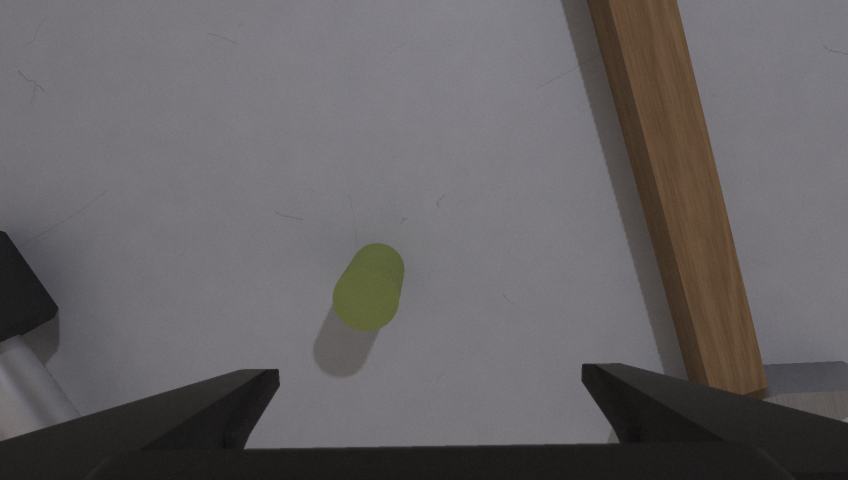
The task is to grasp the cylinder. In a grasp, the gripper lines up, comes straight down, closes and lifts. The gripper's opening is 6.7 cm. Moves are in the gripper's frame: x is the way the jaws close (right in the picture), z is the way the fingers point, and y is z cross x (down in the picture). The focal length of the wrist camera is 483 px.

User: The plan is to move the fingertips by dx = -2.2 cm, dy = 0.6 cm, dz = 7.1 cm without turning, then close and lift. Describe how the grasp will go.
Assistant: It's held firmly, and lifts cleanly.
